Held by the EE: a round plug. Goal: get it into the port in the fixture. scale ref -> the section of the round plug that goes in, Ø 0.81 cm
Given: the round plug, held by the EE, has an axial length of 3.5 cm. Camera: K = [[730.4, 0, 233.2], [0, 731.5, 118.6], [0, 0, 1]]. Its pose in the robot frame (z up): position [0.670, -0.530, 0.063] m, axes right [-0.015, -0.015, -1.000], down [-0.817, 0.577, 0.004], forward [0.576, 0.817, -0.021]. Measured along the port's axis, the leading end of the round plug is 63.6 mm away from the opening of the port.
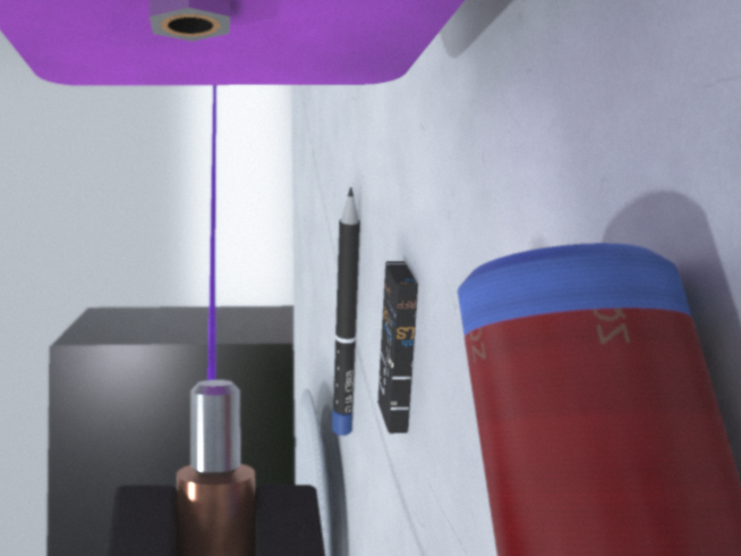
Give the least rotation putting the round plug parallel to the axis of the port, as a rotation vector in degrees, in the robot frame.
[0, 0, 4]
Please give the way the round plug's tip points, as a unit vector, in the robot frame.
[0.91, -0.42, 0.01]
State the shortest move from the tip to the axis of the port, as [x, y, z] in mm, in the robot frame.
[0.0, 0.0, 4.4]
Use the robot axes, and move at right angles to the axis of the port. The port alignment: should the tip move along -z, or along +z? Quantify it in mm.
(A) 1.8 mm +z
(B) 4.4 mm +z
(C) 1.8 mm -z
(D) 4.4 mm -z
B
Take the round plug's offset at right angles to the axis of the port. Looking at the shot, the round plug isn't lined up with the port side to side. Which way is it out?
Right
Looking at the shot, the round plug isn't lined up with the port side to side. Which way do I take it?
Left
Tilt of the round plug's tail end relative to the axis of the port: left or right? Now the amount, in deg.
0 degrees
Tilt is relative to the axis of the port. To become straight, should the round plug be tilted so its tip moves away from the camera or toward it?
It should be tilted so its tip moves away from the camera.
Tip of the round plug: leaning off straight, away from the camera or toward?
Toward
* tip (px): [214, 383]
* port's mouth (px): [190, 25]
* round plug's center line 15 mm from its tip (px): [215, 479]
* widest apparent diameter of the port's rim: 46 px
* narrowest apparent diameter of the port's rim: 17 px
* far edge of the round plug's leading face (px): [214, 380]
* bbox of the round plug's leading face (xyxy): [198, 380, 231, 386]
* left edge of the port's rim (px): [167, 25]
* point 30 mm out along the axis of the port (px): [189, 183]
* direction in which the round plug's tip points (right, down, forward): [-0.01, -0.98, 0.18]
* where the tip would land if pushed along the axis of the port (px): [214, 25]
